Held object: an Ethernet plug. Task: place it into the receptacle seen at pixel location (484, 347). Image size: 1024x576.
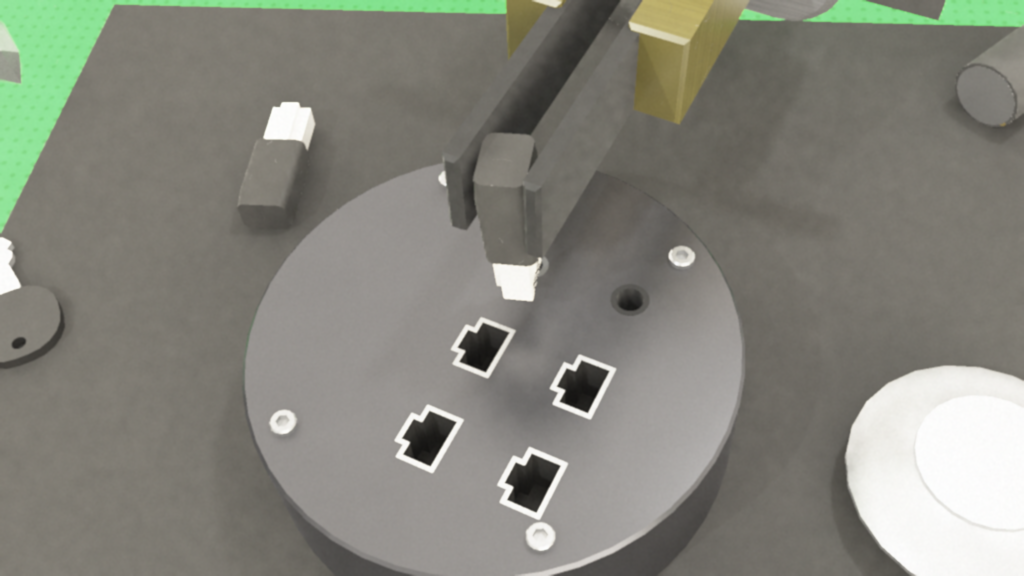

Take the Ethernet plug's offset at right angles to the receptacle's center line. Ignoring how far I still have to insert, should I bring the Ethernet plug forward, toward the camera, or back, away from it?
I should bring it forward.
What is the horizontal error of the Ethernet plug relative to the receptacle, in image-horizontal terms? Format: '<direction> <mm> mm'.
right 11 mm
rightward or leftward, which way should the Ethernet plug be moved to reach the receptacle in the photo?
leftward
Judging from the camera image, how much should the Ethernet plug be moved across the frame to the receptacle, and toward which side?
11 mm toward the left
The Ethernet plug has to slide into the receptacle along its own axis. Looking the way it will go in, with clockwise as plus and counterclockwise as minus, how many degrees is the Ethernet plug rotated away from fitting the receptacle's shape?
-16°
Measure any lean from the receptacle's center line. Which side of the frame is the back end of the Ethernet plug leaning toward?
Left
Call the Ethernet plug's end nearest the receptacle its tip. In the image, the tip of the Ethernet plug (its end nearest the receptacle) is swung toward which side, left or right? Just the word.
right
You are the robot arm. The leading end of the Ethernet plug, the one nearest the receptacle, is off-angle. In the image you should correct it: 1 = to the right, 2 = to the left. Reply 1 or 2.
2
